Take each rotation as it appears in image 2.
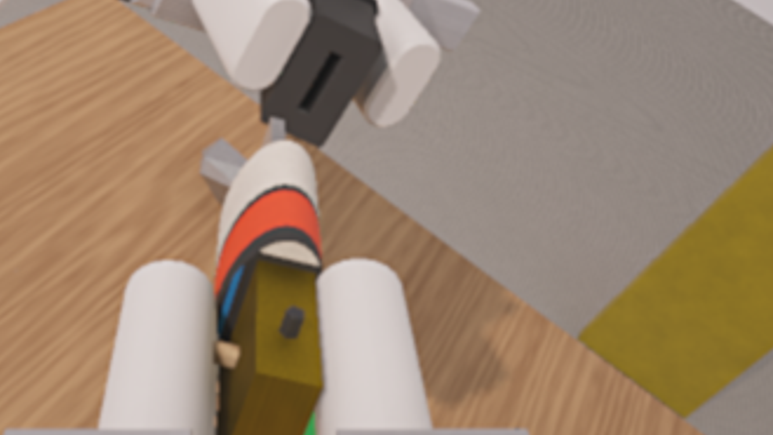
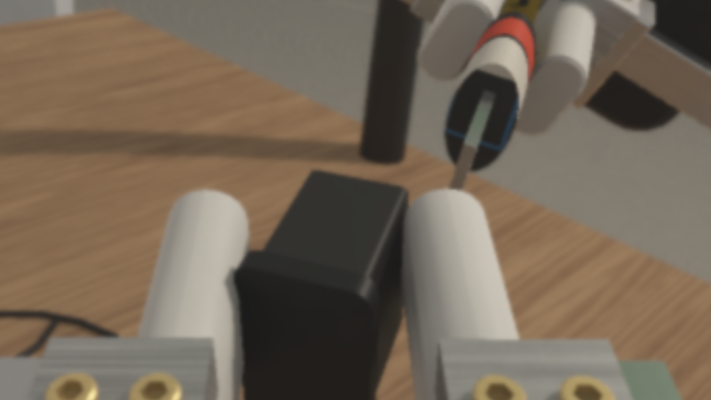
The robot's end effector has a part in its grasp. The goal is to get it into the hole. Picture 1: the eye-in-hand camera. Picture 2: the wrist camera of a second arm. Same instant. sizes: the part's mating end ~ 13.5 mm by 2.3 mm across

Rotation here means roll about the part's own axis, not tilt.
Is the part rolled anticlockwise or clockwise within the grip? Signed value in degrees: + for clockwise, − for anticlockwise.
-16.4
